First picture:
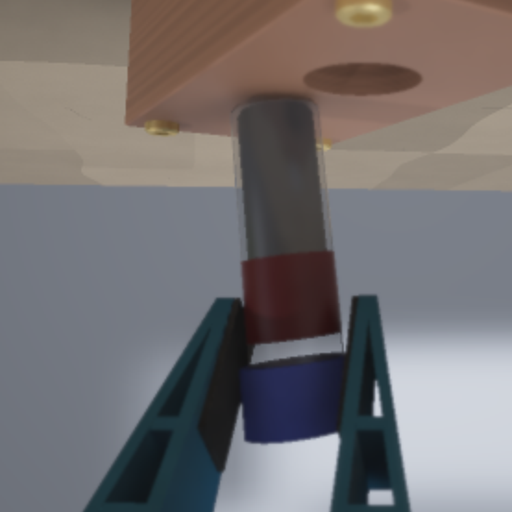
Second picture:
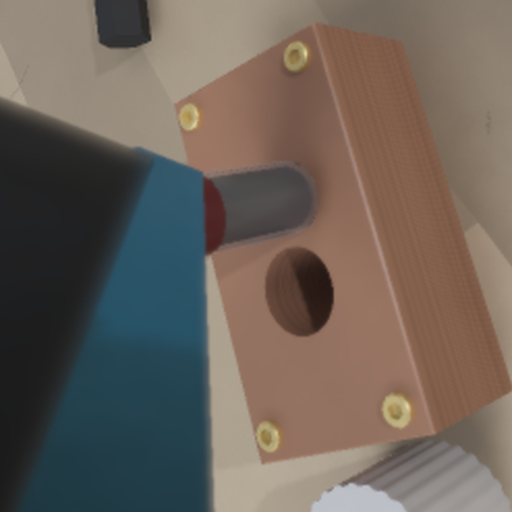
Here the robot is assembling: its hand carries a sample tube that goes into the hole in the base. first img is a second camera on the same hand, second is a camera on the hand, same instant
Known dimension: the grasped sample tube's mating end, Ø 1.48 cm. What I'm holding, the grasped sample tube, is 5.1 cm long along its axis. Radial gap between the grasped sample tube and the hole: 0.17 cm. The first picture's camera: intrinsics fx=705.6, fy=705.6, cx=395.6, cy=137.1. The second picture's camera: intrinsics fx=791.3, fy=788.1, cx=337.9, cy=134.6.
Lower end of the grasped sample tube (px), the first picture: [274, 106]
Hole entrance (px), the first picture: [362, 80]
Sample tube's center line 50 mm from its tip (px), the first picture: [302, 420]
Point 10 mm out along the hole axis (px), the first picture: [363, 145]
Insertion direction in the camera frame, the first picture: [-0.02, -0.98, 0.20]
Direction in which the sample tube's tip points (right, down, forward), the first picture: [-0.12, -0.97, 0.21]
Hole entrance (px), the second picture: [298, 291]
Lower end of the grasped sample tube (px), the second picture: [293, 196]
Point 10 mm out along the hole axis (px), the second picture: [264, 298]
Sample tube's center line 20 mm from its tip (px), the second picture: [219, 210]
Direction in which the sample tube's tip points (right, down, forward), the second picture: [0.63, -0.07, 0.77]
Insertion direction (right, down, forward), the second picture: [0.60, 0.02, 0.80]
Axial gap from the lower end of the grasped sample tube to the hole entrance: 1 mm
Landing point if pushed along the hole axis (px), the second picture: [295, 196]
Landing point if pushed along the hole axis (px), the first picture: [274, 101]
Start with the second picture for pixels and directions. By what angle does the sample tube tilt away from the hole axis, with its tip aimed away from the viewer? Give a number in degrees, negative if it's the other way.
-3
